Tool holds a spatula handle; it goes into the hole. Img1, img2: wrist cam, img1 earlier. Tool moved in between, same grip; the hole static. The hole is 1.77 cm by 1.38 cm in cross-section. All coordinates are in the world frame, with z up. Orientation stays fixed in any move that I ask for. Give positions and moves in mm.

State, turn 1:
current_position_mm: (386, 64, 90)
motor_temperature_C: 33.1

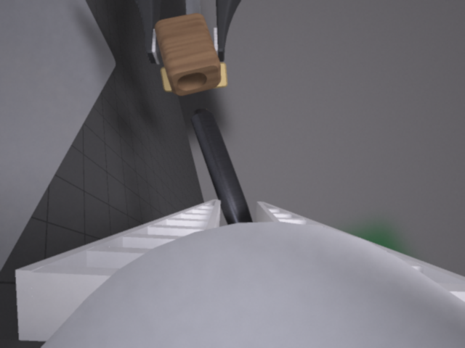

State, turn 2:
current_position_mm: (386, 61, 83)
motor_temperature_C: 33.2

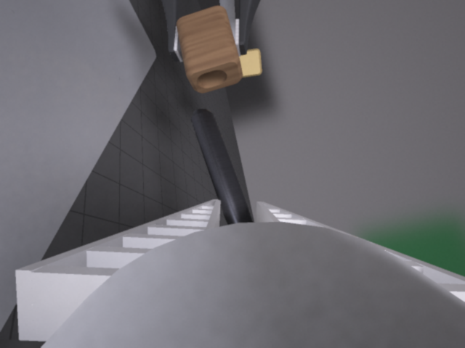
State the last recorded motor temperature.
33.2 C
